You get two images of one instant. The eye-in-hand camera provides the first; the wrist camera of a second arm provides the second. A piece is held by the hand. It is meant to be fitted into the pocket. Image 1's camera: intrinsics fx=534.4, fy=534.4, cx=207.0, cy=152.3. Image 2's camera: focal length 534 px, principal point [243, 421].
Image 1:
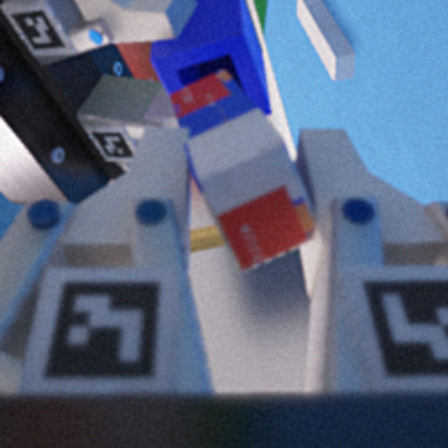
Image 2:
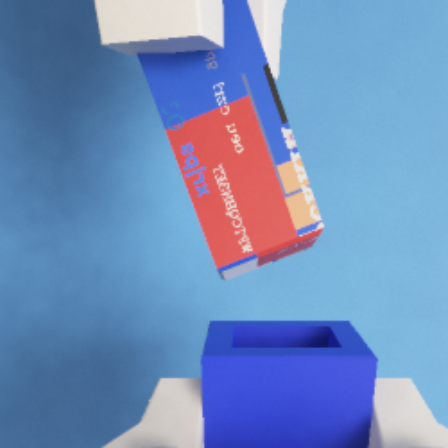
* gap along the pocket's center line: 13.2 mm
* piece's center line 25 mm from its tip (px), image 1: [228, 147]
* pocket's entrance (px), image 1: [214, 89]
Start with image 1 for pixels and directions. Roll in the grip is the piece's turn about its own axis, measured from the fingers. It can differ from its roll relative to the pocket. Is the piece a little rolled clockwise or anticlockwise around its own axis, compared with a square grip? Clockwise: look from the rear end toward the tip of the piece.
anticlockwise
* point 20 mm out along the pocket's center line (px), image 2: [288, 214]
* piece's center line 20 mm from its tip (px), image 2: [226, 138]
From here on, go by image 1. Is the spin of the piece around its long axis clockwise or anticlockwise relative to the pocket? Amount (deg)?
2.1° anticlockwise
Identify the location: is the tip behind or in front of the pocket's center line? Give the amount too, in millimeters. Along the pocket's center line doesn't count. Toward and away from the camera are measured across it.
2.7 mm in front
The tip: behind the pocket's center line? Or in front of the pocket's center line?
in front
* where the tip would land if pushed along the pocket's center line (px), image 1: [210, 81]
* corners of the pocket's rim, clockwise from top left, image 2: [233, 325], [329, 325], [342, 347], [232, 347]
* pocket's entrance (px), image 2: [284, 336]
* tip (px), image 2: [269, 258]
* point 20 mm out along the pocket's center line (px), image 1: [215, 141]
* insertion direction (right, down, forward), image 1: [-0.01, -0.70, 0.72]
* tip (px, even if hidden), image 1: [211, 114]
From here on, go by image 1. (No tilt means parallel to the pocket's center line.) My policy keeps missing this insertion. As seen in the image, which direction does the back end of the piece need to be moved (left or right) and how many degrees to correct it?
Left, 7.7 degrees
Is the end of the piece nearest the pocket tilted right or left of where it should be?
left
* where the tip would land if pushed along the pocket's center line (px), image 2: [268, 336]
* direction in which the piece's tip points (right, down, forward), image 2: [0.35, 0.93, 0.14]
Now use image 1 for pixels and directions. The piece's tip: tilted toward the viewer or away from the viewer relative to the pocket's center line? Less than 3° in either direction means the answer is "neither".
away
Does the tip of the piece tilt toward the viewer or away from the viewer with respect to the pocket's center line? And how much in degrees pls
24.7° away
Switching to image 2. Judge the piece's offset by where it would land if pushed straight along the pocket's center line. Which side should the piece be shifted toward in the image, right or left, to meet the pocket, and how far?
Right, 2.8 mm
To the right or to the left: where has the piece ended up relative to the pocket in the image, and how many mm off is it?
To the left, 2.8 mm
